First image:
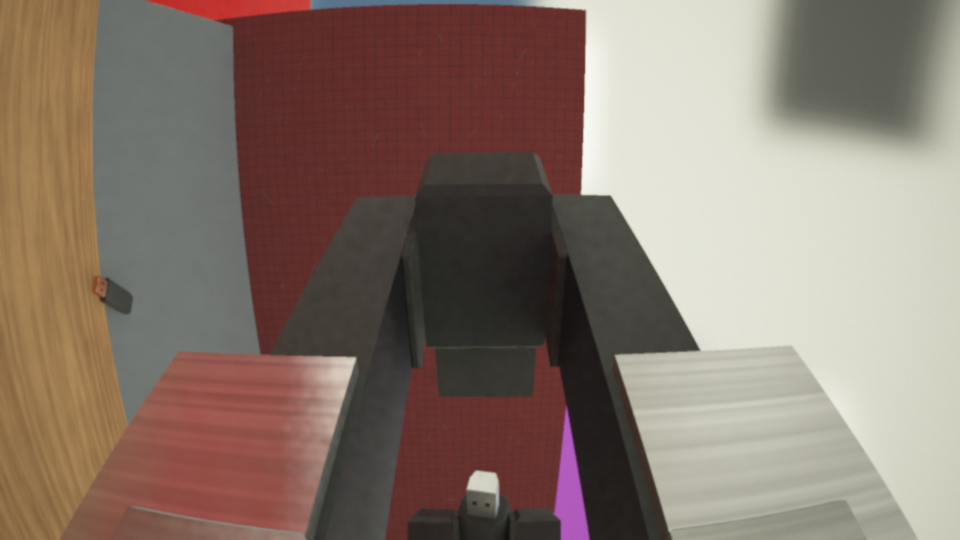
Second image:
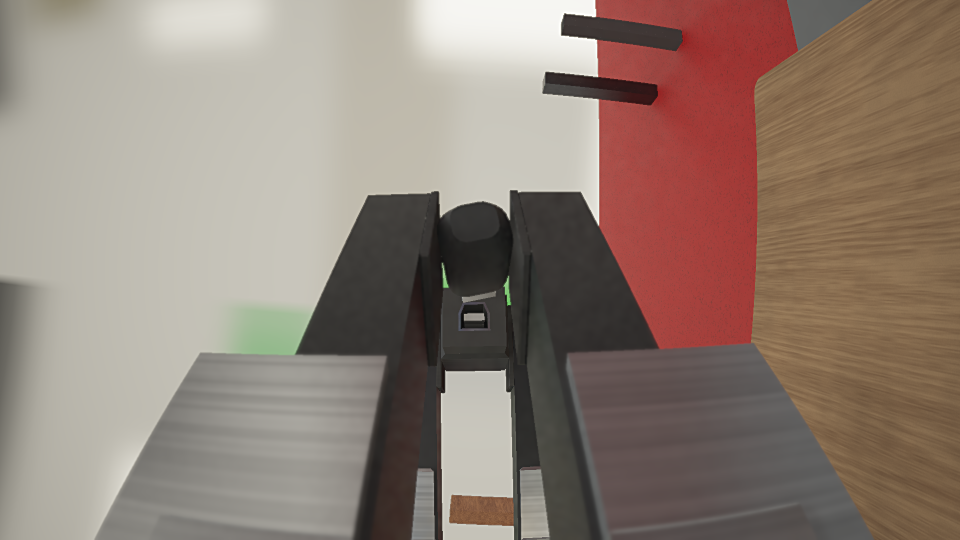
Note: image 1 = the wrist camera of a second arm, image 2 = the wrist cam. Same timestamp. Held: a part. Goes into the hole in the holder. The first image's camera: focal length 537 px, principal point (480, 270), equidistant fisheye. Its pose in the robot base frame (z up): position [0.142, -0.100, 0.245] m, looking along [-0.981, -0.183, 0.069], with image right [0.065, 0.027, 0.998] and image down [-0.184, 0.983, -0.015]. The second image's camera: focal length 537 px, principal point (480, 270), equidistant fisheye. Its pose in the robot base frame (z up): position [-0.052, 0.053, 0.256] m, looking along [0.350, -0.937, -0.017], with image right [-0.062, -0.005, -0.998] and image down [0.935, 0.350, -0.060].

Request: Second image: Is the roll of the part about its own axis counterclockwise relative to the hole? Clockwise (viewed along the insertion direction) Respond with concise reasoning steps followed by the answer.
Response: Across its tip, its midline runs from (460, 288) to (492, 282)
Matched to the hole, that would run from (459, 285) to (492, 285)
So it's rolled about 11° counterclockwise
Answer: yes
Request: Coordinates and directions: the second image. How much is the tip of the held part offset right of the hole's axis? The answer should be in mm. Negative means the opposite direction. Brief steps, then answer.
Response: Tip at (476, 285), hole at (474, 316)
Gap along the axis ≈ 38.4 mm
Pushed straight in, it lands at (476, 321)
Its miss has a component of 2.7 px right
Scale that way ≈ 3.19 px/mm
Offset = 2.7 / 3.19 = 0.8 mm
Answer: +0.8
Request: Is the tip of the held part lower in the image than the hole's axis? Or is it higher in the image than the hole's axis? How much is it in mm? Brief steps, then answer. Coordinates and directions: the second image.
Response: Tip at (476, 285), hole at (474, 316)
Gap along the axis ≈ 38.4 mm
Pushed straight in, it lands at (476, 321)
Its miss has a component of 5.2 px down in the image
Scale that way ≈ 3.09 px/mm
Offset = 5.2 / 3.09 = 1.7 mm
Answer: lower, 1.7 mm
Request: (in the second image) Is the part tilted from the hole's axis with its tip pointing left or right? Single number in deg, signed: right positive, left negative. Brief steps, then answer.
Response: Tip at (476, 285)
30 mm back along its center line: (475, 239)
If it were straight, that would be at (475, 239)
The difference has a component of 0.6 px left
At about 5.21 px/mm, that's 0.6 / 5.21 = 0.1 mm
Its back end leans asin(0.1 / 30) = 0° that way
Answer: 0
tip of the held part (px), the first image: (483, 481)
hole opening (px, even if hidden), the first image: (485, 368)
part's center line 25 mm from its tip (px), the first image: (484, 531)
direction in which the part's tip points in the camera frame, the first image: [-0.02, -0.88, -0.48]
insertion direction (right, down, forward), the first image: [-0.01, -0.88, -0.48]
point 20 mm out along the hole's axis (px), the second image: (473, 299)
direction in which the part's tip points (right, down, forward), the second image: [0.00, 0.32, 0.95]
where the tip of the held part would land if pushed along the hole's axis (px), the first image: (481, 373)
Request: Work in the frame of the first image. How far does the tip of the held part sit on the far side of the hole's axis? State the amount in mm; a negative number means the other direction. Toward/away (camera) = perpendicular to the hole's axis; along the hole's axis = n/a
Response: -1.7
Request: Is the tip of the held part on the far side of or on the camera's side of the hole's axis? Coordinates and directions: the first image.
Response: camera's side
